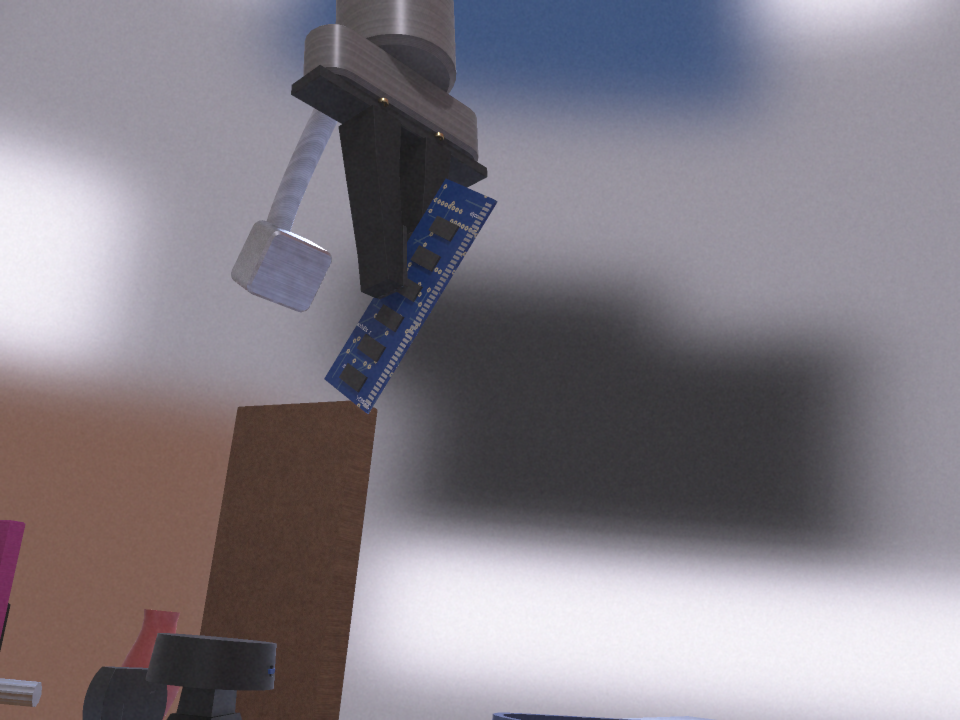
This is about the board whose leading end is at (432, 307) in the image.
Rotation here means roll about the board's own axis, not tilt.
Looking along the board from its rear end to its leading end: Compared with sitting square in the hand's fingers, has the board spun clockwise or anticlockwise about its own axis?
Anticlockwise
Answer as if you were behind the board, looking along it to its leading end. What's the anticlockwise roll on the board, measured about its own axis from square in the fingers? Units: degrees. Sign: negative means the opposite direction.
6
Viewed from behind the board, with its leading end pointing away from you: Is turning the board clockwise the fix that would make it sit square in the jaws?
Yes
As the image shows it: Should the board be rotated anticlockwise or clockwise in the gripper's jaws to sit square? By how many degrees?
Anticlockwise, 6°
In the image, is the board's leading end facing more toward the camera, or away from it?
Toward
